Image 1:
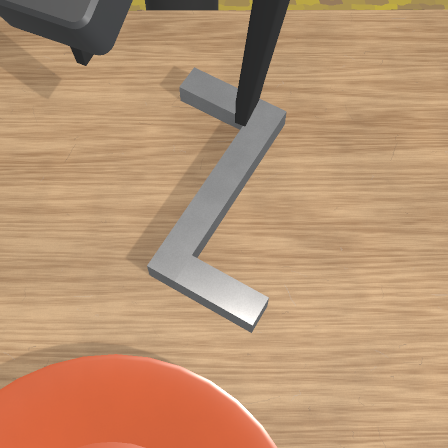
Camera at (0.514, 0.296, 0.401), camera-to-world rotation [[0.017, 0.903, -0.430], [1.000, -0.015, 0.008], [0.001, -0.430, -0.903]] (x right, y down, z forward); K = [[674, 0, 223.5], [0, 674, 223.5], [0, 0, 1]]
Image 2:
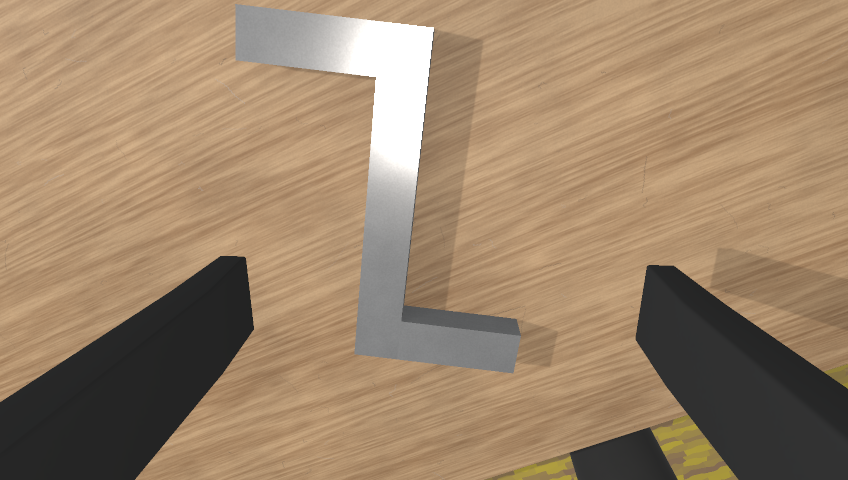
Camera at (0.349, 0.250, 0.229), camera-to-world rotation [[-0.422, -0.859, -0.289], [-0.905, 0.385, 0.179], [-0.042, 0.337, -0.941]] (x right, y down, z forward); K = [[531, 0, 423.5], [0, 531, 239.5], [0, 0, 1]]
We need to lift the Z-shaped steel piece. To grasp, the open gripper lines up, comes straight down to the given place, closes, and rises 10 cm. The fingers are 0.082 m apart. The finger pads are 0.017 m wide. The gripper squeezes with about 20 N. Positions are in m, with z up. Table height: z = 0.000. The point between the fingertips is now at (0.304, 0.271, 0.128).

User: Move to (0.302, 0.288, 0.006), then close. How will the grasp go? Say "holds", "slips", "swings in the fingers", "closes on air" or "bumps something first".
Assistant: holds

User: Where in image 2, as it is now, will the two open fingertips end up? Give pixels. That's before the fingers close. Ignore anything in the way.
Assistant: (317, 191) and (505, 194)

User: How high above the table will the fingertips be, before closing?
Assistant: 0.006 m
